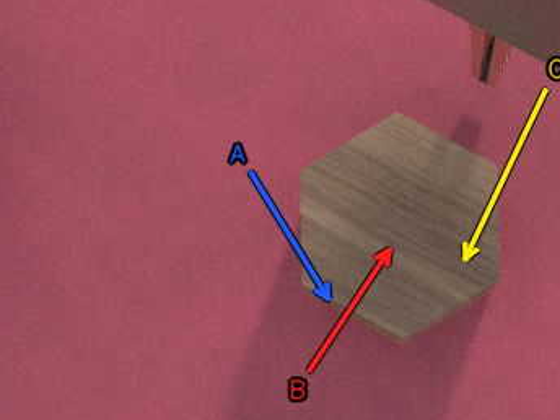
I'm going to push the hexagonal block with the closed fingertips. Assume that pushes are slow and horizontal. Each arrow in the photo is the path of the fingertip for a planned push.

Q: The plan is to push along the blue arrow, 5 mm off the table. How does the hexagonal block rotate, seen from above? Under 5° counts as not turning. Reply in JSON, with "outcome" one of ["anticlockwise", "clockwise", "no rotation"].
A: {"outcome": "anticlockwise"}
